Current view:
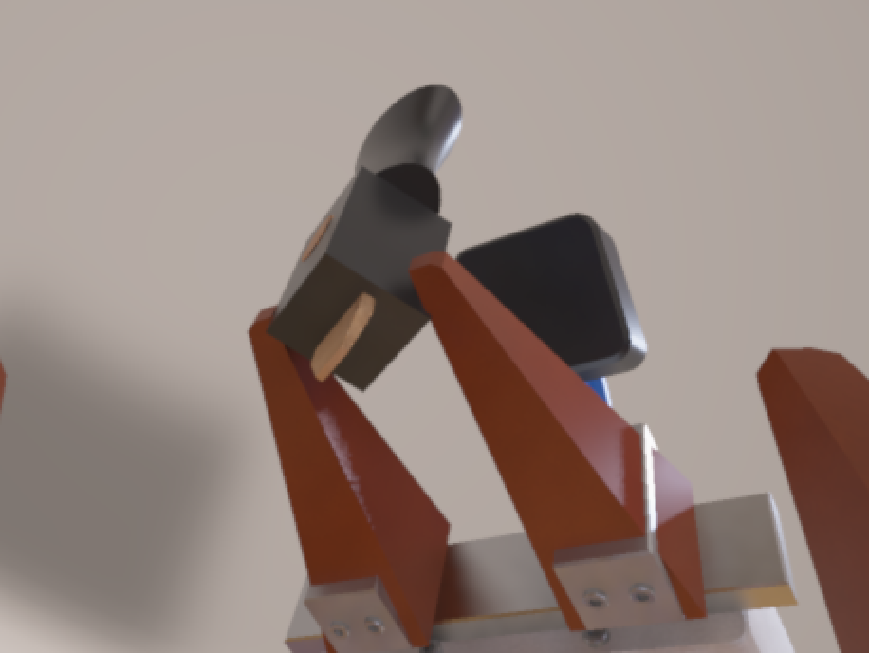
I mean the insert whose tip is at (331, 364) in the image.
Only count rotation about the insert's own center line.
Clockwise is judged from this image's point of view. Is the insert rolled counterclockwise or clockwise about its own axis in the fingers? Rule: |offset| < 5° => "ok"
counterclockwise
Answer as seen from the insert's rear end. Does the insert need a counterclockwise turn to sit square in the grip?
yes
